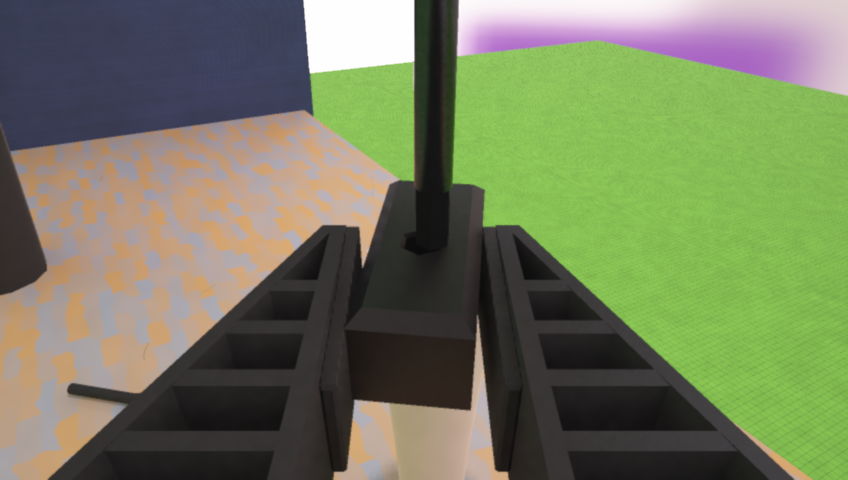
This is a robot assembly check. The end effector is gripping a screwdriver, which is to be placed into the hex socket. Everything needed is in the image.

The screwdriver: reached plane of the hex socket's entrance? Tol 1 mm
Yes

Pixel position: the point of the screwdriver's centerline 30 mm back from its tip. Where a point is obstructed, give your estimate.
[435, 43]

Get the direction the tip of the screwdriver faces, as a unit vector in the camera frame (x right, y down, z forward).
[0.00, 0.82, 0.57]

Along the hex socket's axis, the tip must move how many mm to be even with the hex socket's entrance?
0.1 mm

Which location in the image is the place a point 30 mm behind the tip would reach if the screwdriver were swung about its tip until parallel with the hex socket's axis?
[435, 43]

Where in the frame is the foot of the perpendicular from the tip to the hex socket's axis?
[421, 241]

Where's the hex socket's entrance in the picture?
[421, 241]

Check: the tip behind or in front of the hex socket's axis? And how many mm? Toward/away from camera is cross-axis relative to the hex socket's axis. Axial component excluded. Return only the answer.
In front, 0.1 mm

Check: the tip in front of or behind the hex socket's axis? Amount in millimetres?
In front, 0.1 mm

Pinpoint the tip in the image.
[432, 241]

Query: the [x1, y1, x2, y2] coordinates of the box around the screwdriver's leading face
[416, 232, 448, 251]

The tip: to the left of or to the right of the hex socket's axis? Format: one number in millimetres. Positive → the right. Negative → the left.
1.7

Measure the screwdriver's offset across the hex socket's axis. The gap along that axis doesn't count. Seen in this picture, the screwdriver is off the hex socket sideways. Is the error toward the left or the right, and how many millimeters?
Toward the right, 1.7 mm

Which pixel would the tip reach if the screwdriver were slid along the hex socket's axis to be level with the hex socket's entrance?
[432, 242]

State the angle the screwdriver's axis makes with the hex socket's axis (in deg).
0 degrees
